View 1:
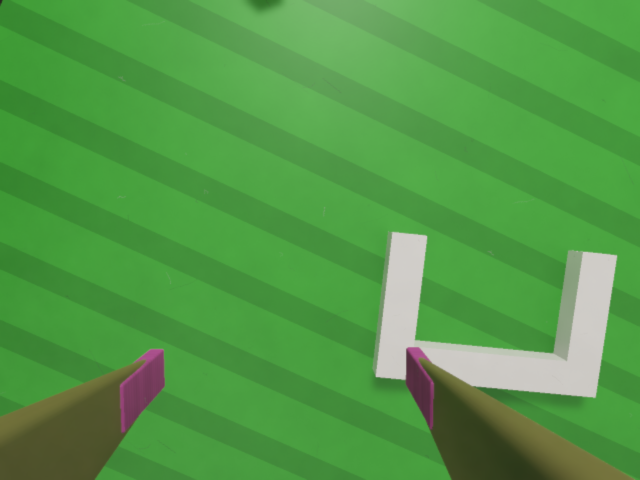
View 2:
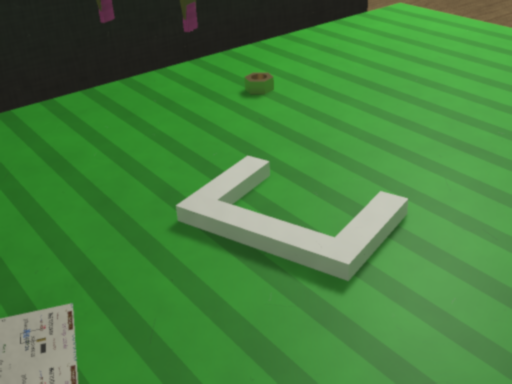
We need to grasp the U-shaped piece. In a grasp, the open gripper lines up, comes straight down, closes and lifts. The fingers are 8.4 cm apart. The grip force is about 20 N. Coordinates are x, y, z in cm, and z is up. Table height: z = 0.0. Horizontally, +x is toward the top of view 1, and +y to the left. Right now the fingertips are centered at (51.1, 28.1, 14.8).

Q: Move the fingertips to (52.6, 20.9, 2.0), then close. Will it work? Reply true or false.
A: false
